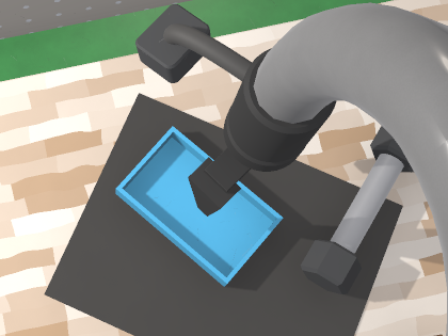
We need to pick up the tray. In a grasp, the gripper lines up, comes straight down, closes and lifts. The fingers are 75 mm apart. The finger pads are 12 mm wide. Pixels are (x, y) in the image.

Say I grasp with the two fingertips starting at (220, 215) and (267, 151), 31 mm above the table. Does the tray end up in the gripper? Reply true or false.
false
